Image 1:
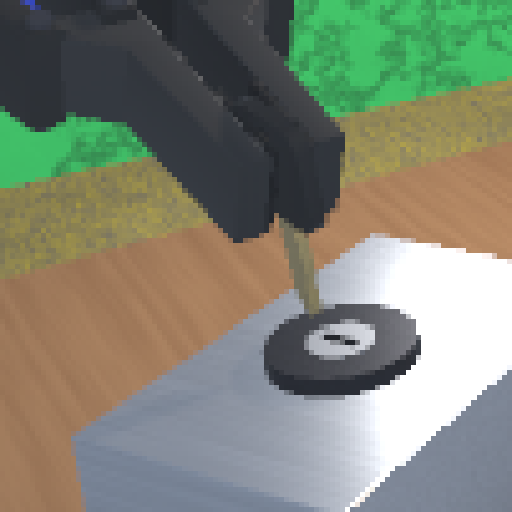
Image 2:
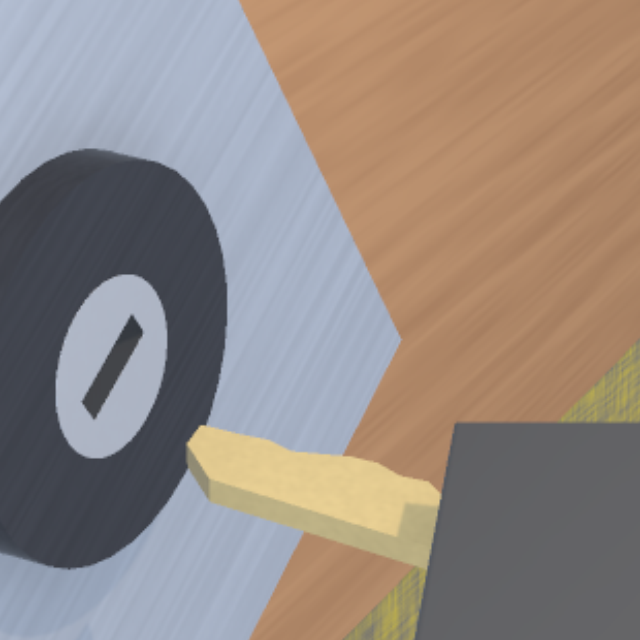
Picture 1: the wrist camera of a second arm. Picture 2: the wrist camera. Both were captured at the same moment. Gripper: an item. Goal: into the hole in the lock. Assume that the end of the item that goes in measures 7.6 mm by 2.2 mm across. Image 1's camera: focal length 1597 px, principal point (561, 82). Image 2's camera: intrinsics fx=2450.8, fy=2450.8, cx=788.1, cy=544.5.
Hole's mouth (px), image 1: (341, 339)
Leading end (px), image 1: (314, 310)
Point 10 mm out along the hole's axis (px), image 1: (335, 293)
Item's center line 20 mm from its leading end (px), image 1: (293, 224)
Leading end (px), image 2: (194, 445)
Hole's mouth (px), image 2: (112, 366)
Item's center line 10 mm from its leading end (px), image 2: (323, 485)
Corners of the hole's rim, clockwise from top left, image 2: (131, 313), (144, 332), (94, 420), (80, 401)
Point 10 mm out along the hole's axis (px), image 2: (232, 397)
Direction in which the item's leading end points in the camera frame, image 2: [-0.95, -0.29, 0.10]
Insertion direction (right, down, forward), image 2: [-0.93, -0.24, 0.28]
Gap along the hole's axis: 7 mm
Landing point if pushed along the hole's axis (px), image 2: (109, 423)
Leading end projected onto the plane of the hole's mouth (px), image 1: (318, 343)

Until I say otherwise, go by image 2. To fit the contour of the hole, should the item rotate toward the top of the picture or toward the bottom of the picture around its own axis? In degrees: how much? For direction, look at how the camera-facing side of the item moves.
21° down

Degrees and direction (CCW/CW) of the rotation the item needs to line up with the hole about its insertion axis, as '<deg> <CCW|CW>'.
21 CCW

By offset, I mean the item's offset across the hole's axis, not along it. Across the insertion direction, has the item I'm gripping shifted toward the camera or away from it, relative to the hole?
It has shifted away from the camera.

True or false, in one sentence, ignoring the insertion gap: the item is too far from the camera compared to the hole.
True, it is too far from the camera.

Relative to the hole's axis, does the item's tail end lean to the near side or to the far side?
Far side

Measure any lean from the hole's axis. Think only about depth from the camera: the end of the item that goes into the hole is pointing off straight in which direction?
Toward the camera

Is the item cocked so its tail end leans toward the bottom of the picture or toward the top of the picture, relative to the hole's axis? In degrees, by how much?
3° down

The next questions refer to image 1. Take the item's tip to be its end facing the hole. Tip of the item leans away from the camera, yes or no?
Yes

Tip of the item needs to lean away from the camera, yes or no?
No
